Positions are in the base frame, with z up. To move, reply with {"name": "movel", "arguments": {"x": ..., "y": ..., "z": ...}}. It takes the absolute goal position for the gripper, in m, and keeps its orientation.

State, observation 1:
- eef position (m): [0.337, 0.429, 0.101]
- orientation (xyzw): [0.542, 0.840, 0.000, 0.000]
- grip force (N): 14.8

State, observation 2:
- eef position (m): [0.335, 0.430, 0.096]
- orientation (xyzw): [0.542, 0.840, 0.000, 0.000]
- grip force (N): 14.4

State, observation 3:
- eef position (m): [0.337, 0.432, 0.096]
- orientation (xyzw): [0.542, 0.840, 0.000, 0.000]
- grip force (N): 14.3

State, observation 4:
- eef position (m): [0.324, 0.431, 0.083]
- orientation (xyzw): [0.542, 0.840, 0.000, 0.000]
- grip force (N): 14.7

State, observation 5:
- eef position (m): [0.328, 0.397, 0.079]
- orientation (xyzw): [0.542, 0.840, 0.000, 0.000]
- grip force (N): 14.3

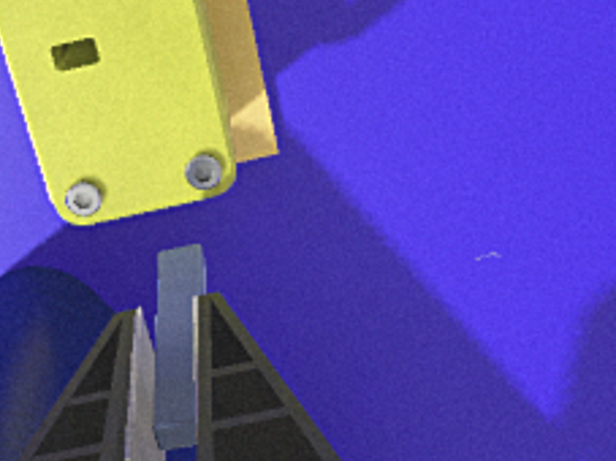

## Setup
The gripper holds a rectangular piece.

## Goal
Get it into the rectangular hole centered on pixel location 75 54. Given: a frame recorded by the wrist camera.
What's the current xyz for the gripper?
[0.328, 0.397, 0.079]
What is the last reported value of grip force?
14.3 N
